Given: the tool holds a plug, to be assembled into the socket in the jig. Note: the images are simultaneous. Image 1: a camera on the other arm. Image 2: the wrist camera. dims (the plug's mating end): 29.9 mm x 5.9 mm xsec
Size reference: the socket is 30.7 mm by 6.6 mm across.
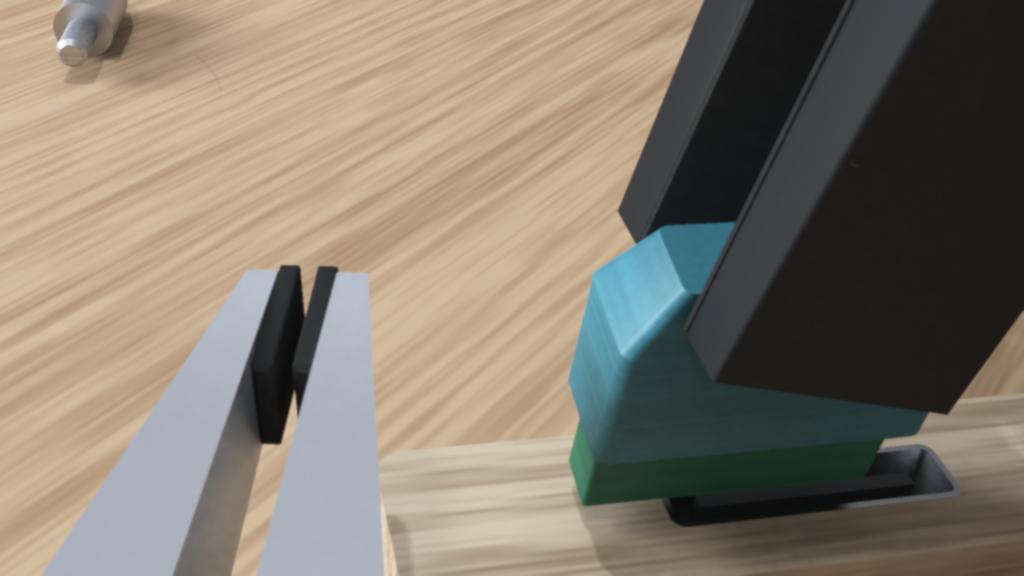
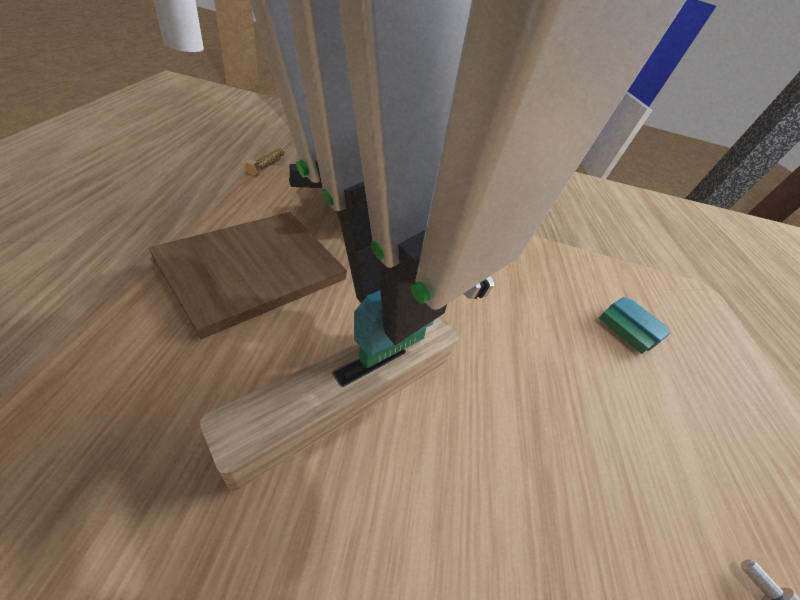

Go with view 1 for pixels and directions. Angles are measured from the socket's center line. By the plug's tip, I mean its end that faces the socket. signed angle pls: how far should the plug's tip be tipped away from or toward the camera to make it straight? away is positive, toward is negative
-8.3°
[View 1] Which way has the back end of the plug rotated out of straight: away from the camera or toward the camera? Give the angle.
Toward the camera, 8.3°
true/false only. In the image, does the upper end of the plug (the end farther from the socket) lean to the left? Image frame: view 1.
false
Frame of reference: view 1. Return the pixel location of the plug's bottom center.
(718, 469)
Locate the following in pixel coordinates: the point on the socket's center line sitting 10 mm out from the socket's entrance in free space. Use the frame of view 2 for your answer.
(374, 347)
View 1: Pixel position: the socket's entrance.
(808, 483)
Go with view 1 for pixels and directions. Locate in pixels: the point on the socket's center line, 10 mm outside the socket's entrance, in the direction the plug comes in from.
(831, 409)
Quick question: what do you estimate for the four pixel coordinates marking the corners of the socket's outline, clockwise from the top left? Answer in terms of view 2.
(333, 372), (395, 340), (405, 351), (342, 385)
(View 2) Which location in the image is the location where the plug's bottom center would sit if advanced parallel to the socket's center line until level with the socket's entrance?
(391, 352)
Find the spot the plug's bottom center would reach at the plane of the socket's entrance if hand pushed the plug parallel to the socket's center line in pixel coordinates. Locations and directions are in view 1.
(713, 489)
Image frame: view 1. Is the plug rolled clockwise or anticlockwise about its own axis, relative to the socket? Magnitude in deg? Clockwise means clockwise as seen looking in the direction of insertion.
Clockwise, 0.5 degrees
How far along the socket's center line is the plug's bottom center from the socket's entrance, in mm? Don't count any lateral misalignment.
3 mm
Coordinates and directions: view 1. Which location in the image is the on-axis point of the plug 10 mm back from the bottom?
(743, 405)
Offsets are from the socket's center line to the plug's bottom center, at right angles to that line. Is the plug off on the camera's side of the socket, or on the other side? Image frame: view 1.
the camera's side
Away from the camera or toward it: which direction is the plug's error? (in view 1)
Toward the camera.
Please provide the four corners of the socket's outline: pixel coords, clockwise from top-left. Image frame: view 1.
(657, 475), (925, 448), (956, 491), (679, 522)
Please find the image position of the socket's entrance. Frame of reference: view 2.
(370, 361)
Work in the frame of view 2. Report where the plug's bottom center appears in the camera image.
(393, 348)
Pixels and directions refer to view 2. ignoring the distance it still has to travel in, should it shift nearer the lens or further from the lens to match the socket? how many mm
nearer the lens, 7 mm
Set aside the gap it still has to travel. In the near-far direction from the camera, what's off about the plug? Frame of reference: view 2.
It's too far from the camera.
